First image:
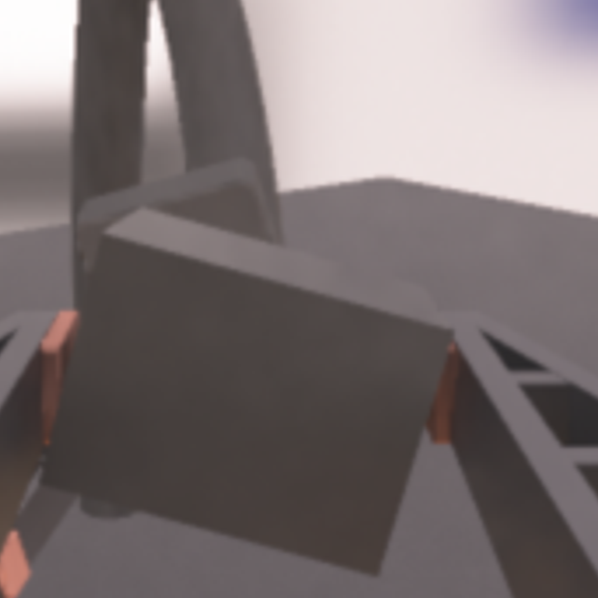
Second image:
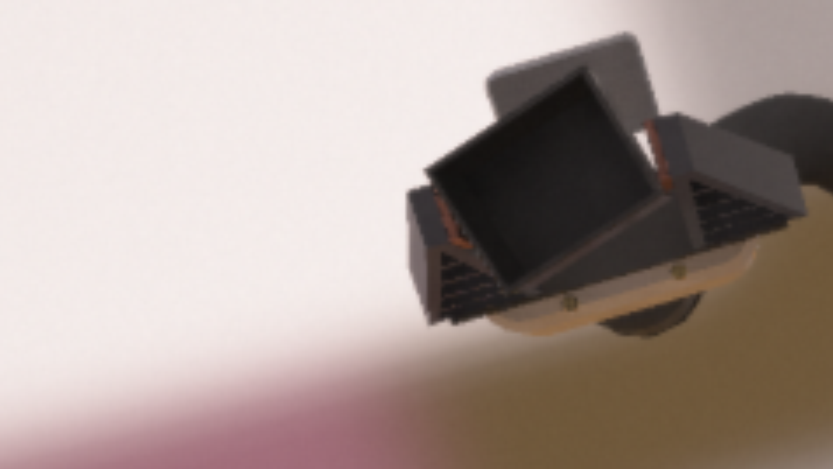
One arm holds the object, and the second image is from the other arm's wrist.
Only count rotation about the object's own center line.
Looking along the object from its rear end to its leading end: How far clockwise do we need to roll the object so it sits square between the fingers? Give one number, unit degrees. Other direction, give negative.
-15
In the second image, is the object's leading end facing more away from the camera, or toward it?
Toward
